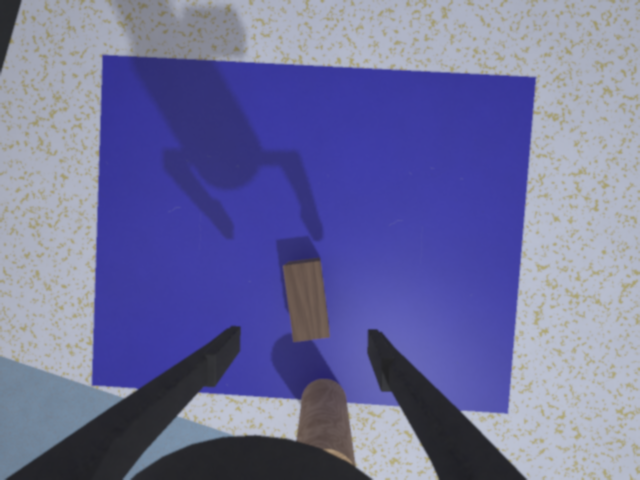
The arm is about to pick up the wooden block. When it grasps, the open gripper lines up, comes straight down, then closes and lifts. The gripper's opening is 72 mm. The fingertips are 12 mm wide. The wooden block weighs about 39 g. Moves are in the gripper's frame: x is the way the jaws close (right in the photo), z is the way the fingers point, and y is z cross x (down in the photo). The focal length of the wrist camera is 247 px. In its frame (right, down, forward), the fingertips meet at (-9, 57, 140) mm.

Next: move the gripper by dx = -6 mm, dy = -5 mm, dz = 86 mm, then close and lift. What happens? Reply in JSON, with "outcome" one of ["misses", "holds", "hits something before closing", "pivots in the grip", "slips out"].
{"outcome": "holds"}

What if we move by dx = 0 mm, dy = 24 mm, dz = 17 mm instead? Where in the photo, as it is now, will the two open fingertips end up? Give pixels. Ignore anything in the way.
(249, 363) and (361, 366)

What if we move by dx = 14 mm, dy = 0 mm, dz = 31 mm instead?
(276, 320) and (380, 322)
